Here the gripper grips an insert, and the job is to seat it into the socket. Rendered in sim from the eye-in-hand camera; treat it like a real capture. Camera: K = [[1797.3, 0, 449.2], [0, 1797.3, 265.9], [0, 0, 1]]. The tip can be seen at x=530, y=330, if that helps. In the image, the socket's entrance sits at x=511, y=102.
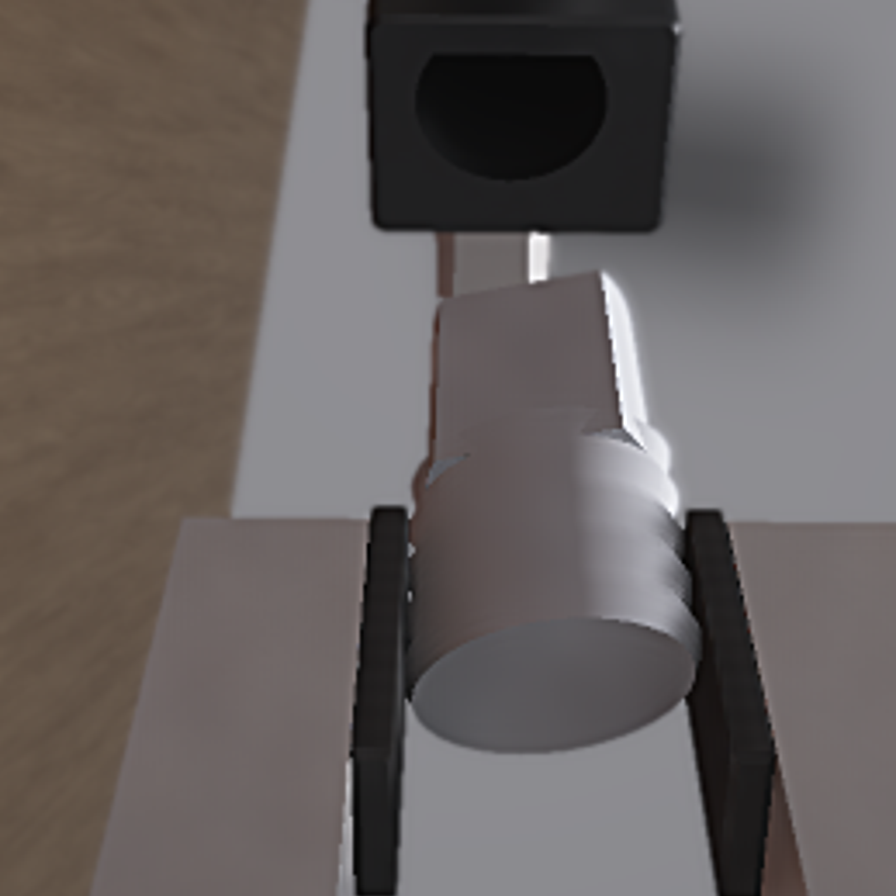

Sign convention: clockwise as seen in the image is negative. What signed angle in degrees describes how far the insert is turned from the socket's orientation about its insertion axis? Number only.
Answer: 12

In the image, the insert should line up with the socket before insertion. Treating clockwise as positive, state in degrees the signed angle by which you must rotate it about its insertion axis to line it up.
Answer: +12°

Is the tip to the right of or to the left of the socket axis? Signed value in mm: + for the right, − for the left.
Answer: 1.0

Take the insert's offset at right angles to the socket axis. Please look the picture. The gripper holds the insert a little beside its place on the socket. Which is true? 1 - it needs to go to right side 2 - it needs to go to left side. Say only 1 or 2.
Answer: 2

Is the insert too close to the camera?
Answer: No.

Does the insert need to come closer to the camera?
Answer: Yes.

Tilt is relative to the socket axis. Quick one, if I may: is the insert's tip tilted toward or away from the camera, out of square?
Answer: Away

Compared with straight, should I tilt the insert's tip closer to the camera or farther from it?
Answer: Closer to the camera.
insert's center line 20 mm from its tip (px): x=539, y=465
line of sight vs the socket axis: 33°
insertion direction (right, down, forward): [0.01, -0.62, 0.78]
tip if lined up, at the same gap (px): x=515, y=247
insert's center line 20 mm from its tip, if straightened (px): x=538, y=508
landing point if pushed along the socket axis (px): x=525, y=182
